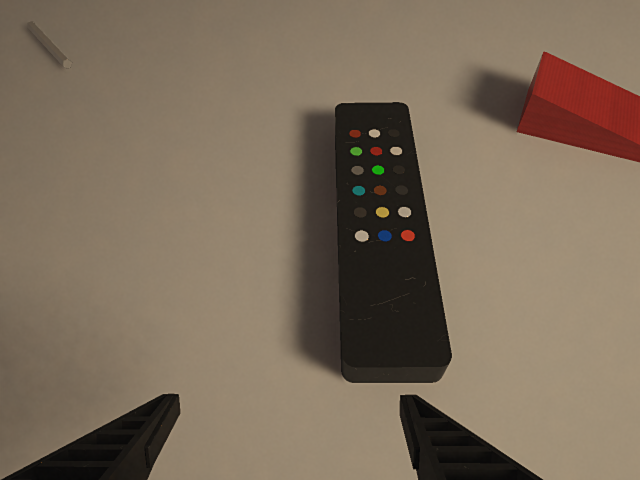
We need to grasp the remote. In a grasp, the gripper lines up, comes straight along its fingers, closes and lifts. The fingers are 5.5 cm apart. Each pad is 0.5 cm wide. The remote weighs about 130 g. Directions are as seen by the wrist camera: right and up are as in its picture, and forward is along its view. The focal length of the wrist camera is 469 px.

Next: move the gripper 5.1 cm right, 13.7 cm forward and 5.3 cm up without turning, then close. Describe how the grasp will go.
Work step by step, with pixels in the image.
Open fingertips: [348, 217] and [450, 217]
Their height above the table: 1.7 cm
Way in: a finger hits the remote at [344, 224].
Answer: A finger hits the remote on the way in.

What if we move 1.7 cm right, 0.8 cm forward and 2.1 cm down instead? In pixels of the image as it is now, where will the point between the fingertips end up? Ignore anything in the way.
[355, 470]

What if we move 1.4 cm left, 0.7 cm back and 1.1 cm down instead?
[229, 458]

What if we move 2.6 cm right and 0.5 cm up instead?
[394, 382]

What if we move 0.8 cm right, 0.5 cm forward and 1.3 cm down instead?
[322, 445]
